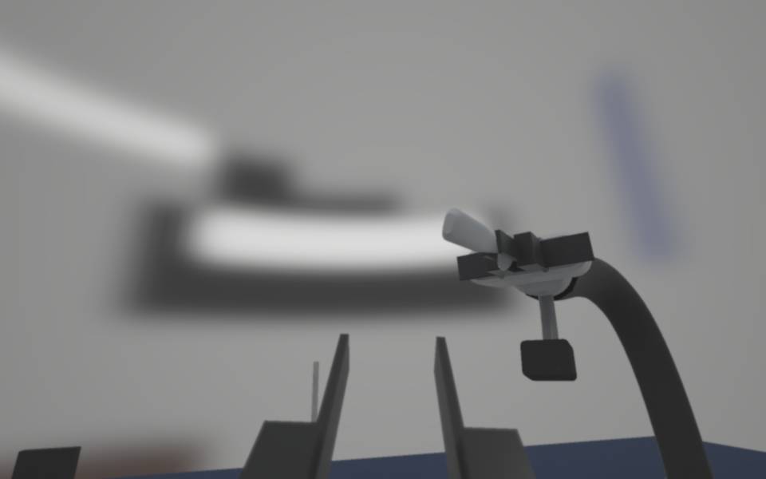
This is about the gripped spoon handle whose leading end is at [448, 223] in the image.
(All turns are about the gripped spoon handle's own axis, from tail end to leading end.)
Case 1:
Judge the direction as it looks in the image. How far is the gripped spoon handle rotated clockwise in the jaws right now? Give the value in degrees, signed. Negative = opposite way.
23
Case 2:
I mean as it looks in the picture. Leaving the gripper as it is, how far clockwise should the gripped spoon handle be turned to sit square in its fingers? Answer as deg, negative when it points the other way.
-23
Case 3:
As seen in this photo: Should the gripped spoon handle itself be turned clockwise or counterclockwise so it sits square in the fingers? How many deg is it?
Counterclockwise, 23°
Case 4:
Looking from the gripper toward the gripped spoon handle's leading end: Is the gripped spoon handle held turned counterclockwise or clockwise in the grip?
Counterclockwise
